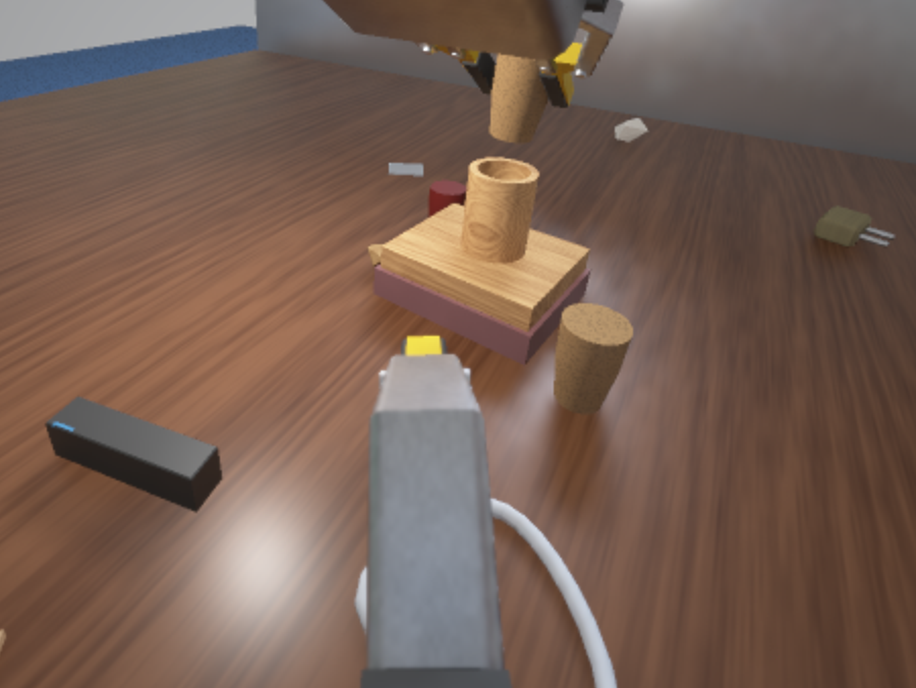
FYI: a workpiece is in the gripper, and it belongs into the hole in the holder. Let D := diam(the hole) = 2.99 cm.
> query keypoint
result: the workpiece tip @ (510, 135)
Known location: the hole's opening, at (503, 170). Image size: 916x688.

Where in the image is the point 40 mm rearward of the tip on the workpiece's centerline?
(527, 60)
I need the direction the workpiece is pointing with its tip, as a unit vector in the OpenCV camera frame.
[-0.11, 0.86, 0.50]
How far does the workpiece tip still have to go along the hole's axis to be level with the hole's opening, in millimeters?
20 mm
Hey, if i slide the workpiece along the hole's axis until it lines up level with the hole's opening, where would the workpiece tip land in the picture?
(505, 170)
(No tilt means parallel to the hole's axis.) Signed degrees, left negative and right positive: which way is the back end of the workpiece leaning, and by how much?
+4°
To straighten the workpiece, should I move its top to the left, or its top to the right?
Top to the left
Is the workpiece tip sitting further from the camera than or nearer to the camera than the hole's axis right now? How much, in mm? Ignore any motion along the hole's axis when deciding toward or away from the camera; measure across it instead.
Can't tell exactly from this view: somewhere between 7 mm nearer and 7 mm further. I'd look again from closer, or from another side.
